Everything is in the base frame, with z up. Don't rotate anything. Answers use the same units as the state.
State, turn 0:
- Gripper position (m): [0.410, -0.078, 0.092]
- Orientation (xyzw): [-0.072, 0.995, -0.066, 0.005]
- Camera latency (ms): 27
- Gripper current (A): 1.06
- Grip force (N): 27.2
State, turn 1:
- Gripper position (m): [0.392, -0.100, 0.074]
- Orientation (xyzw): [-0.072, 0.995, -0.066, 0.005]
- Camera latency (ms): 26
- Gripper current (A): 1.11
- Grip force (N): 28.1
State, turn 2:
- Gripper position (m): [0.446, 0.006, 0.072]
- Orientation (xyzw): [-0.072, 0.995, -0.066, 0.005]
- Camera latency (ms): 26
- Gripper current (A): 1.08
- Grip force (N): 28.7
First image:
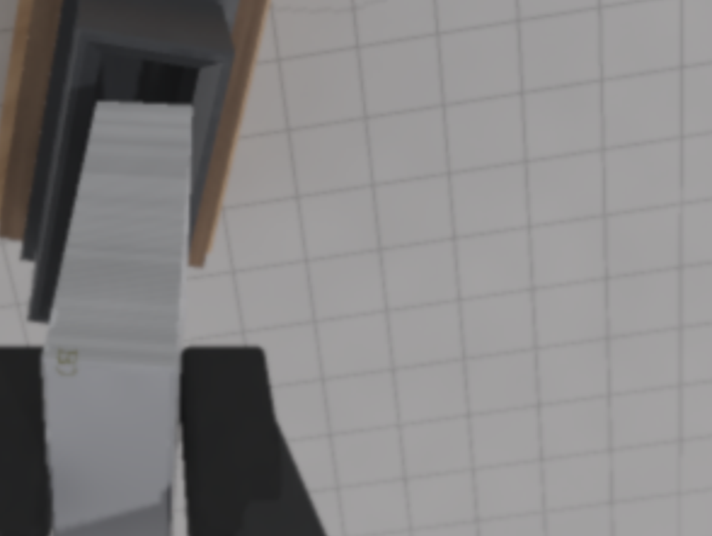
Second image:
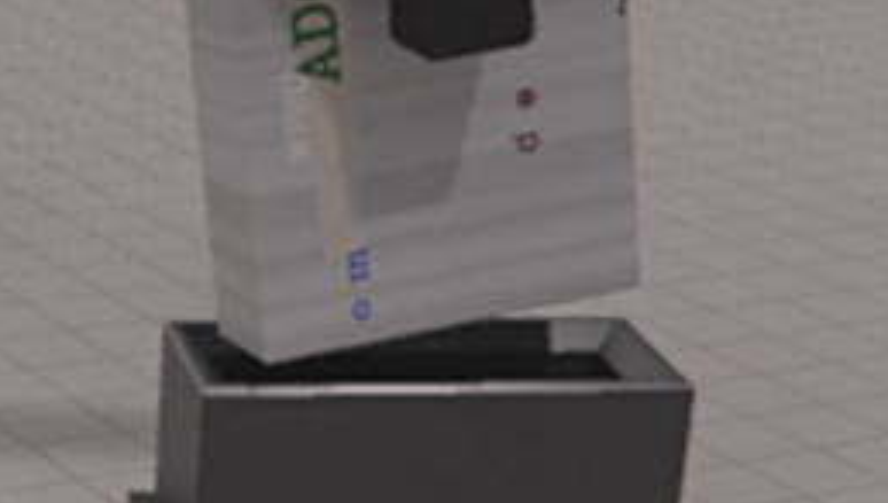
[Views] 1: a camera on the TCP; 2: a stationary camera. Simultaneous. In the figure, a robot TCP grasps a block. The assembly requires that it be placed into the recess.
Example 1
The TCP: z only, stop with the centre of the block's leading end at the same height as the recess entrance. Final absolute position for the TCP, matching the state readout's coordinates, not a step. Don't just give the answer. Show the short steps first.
Now at [0.446, 0.006, 0.072]
Move by [0.000, 0.000, -0.004]
x: 0.446 + 0.000 = 0.446
y: 0.006 + 0.000 = 0.006
z: 0.072 - 0.004 = 0.068
Answer: [0.446, 0.006, 0.068]
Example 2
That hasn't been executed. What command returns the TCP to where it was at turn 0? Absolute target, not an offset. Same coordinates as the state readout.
[0.410, -0.078, 0.092]
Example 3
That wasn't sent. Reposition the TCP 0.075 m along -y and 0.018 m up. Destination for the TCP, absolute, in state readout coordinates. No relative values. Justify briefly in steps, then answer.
Now at [0.446, 0.006, 0.072]
Move by [0.000, -0.075, 0.018]
x: 0.446 + 0.000 = 0.446
y: 0.006 - 0.075 = -0.069
z: 0.072 + 0.018 = 0.090
Answer: [0.446, -0.069, 0.090]
